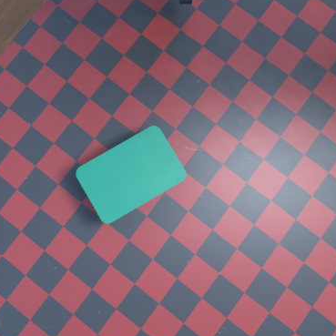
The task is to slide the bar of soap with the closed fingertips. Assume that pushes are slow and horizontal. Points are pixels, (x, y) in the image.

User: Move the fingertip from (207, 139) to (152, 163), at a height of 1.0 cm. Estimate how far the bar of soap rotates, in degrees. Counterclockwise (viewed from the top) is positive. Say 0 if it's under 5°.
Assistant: 0
